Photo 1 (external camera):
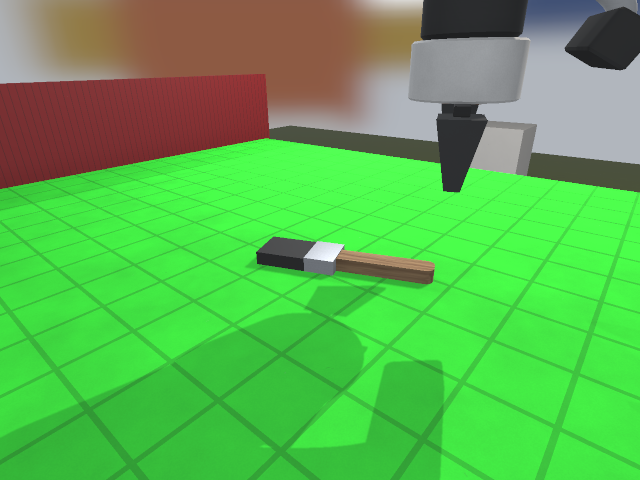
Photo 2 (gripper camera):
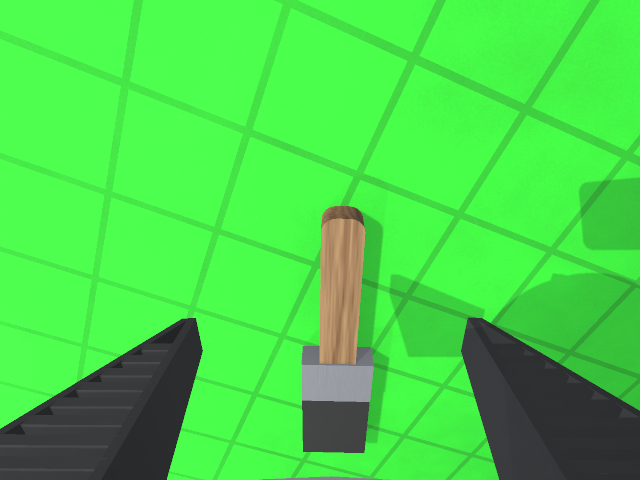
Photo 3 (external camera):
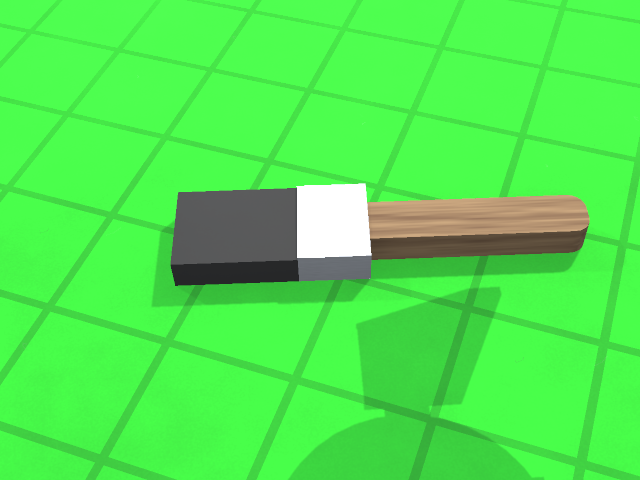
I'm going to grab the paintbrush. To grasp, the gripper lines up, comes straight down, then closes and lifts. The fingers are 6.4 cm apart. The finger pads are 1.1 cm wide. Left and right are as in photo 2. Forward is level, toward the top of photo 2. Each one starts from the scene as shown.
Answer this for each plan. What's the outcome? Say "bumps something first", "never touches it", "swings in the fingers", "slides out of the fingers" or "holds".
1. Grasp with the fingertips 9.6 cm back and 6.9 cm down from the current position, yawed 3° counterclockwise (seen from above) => never touches it
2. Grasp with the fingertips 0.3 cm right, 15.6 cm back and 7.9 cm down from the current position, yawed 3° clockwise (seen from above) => holds
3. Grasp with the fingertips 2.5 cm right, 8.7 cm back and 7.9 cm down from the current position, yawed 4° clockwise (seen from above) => bumps something first
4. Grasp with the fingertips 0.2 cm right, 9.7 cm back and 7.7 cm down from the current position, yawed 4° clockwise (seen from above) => holds
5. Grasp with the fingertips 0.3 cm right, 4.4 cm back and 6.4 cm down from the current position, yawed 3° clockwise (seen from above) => never touches it
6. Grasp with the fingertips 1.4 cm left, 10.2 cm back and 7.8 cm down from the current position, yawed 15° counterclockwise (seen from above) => bumps something first
